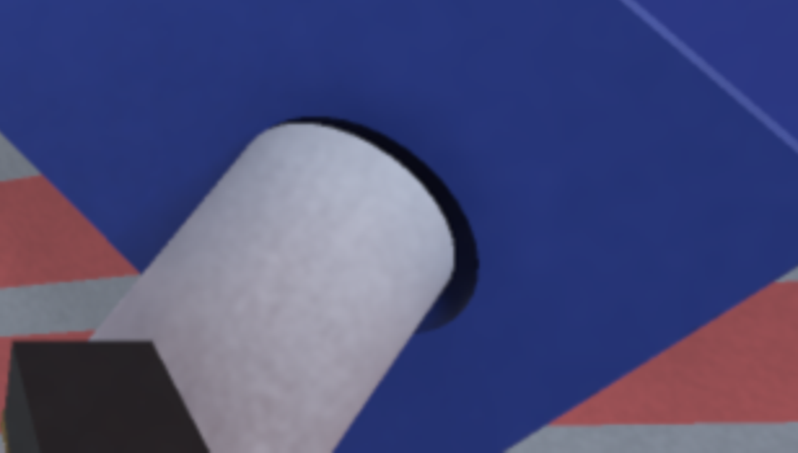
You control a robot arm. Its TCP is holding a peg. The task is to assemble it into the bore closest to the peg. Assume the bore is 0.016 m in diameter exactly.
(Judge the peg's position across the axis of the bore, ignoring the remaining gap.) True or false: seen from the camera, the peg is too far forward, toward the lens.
True
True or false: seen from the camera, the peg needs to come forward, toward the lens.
False
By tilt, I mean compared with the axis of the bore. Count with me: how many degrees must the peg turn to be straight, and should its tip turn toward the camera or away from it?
6 degrees, away from the camera.
